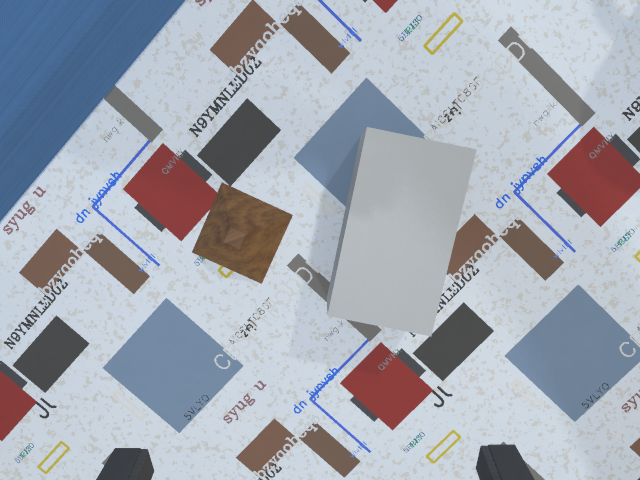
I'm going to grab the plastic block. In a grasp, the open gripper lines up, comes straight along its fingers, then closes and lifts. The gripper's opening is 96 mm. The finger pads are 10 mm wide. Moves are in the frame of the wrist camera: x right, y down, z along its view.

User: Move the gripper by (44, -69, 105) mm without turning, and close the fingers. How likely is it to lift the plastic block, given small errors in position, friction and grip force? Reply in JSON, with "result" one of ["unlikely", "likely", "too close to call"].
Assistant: {"result": "too close to call"}

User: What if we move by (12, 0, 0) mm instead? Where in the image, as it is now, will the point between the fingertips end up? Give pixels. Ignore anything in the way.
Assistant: (355, 457)

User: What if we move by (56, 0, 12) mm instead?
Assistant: (489, 439)
